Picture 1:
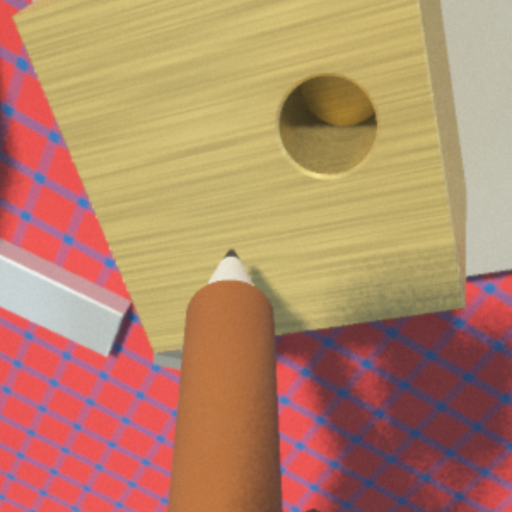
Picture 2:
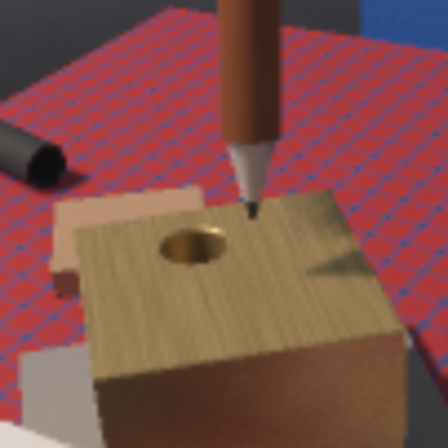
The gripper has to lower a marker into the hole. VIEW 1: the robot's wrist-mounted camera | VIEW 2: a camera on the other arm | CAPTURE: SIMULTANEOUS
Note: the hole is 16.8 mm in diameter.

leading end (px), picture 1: (231, 252)
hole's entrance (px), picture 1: (326, 128)
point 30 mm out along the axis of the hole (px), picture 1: (300, 203)
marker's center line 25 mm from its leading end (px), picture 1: (229, 336)
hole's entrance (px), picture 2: (194, 245)
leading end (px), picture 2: (252, 219)
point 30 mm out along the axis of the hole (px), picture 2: (183, 138)
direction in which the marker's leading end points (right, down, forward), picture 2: [0.04, 0.93, 0.36]
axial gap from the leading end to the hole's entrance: 15.5 mm
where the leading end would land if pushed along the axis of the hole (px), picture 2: (256, 274)
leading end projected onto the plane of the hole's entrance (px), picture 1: (249, 213)

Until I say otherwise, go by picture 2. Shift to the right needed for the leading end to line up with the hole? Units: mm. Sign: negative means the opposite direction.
-14.3

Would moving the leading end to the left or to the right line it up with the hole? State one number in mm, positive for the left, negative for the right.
14.3

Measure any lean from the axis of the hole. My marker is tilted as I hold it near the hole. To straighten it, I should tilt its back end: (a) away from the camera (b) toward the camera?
b

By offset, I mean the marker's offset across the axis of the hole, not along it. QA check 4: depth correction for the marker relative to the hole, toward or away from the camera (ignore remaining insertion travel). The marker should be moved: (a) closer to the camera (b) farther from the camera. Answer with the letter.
b

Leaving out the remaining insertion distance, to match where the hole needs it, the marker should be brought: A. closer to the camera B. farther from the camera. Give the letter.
B

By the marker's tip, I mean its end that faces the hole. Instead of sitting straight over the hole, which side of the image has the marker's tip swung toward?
Left

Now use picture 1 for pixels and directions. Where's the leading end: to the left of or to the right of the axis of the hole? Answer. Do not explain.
left

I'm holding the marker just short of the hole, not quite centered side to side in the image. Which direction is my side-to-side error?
Leftward.
